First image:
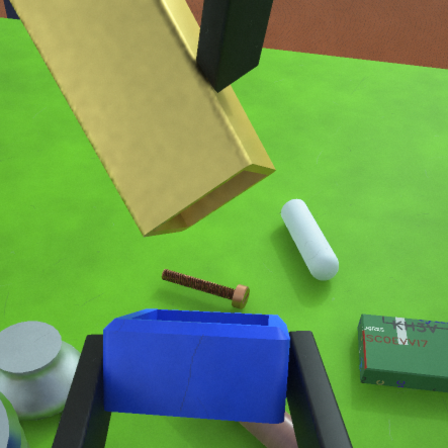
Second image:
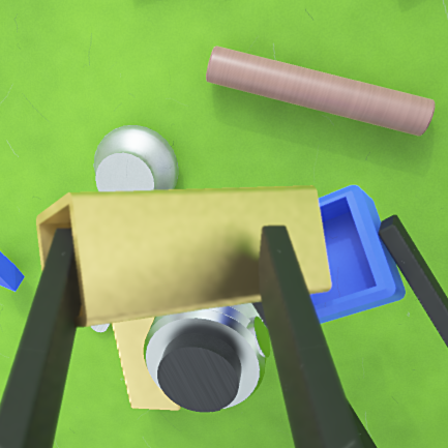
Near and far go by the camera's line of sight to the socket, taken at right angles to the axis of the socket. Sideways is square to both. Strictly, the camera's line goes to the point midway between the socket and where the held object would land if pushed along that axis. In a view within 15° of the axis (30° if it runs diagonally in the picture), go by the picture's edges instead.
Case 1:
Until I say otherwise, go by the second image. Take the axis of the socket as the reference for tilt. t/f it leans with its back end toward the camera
false
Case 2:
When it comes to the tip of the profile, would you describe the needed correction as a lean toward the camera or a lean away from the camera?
Away
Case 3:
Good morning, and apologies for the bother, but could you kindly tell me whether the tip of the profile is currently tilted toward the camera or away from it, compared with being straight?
Toward
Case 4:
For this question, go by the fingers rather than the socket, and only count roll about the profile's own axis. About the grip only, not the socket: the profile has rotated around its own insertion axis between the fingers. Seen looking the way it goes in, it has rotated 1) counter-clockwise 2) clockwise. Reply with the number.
1
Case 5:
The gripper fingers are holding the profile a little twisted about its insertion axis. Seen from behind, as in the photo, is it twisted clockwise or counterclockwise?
Counterclockwise
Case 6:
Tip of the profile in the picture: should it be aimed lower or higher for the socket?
lower
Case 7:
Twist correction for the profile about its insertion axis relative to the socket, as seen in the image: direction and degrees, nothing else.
counterclockwise 13°
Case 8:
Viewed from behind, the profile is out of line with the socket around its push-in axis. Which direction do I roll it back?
Counterclockwise
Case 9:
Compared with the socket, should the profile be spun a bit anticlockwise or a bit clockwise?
anticlockwise
